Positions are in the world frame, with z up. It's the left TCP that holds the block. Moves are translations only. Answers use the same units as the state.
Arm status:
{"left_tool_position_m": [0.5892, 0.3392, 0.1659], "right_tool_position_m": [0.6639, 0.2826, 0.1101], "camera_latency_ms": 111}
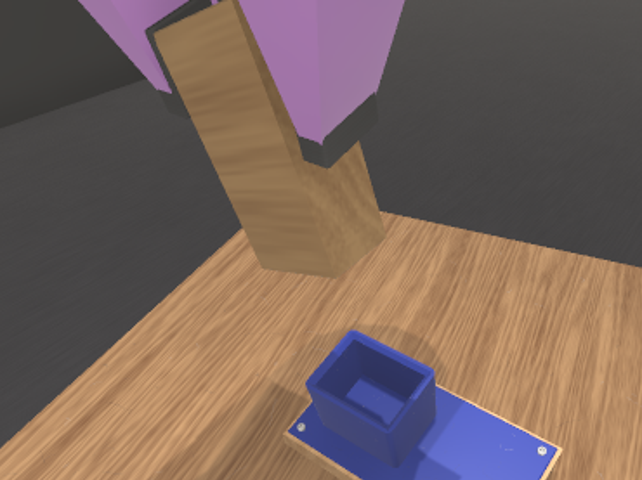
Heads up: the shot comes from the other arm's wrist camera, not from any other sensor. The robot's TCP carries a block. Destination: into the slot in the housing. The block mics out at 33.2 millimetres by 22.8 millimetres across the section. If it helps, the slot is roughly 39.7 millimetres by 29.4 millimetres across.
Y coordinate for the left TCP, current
0.3392 m
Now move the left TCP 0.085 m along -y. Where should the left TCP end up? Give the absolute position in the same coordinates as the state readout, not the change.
[0.5892, 0.2542, 0.1659]
